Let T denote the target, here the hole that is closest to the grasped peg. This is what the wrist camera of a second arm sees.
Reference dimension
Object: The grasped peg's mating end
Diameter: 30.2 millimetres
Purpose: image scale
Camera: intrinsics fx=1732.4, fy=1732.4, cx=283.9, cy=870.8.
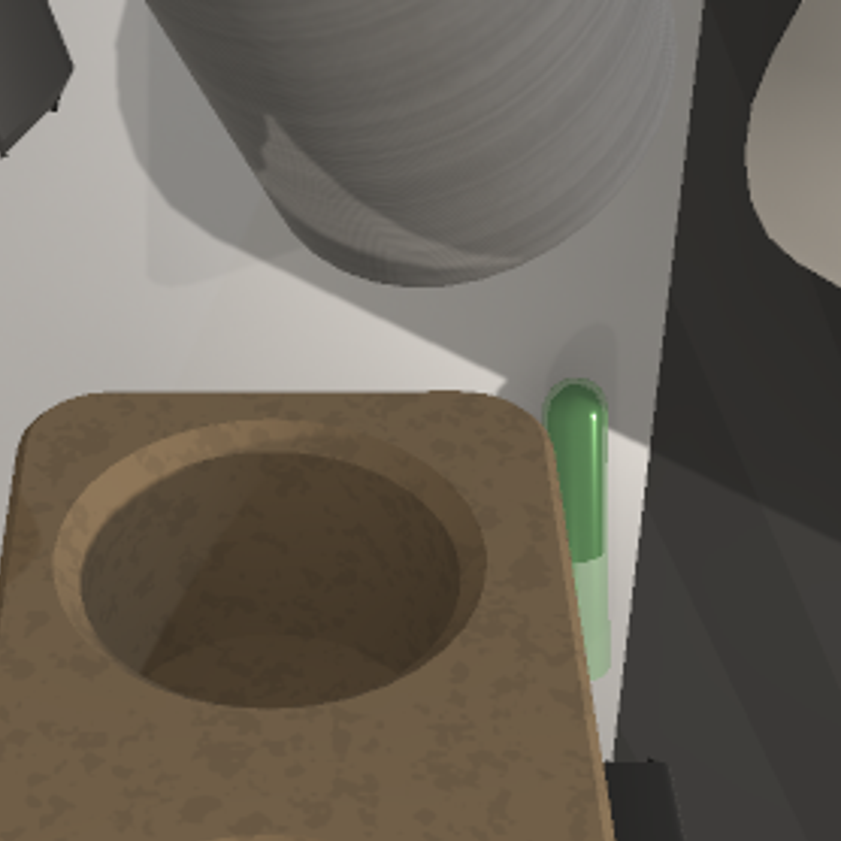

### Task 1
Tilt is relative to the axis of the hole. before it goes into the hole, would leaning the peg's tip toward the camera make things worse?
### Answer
no
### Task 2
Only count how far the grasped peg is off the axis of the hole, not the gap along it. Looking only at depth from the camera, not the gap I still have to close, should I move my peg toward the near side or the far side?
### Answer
Toward the near side.
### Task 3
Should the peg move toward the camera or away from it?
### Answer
toward
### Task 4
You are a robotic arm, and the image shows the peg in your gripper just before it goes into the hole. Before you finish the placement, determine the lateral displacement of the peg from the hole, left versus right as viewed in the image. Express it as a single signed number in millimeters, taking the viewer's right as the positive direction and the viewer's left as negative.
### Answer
+13.8 mm
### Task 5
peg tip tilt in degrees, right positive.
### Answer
18.6
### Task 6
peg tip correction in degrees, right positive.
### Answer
-18.6
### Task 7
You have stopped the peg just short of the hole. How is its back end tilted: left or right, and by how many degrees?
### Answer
Left, 18.6°
